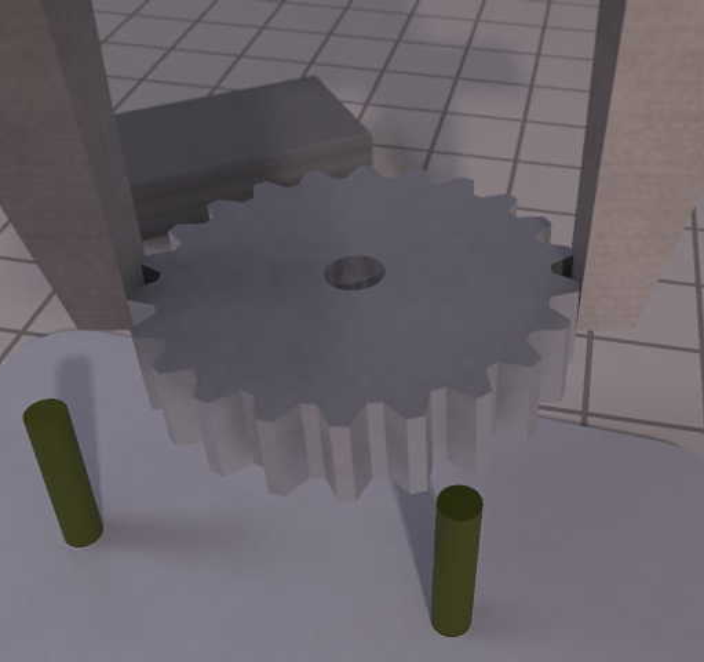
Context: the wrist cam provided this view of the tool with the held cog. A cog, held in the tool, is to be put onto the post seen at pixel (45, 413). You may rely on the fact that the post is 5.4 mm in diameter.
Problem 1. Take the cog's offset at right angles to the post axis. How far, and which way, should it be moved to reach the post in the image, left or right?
38.3 mm left
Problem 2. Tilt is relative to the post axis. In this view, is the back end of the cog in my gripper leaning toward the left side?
Yes
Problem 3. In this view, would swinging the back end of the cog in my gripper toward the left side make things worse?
Yes
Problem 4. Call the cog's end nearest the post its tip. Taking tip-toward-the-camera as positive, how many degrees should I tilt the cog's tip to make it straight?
-3 degrees
